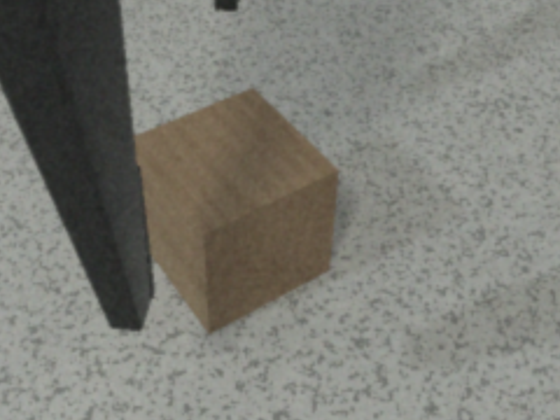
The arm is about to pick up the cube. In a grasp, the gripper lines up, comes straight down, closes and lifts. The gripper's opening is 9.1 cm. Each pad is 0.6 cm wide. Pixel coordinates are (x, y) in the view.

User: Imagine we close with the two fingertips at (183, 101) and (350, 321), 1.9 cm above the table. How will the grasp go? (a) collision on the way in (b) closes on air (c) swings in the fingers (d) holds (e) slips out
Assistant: d
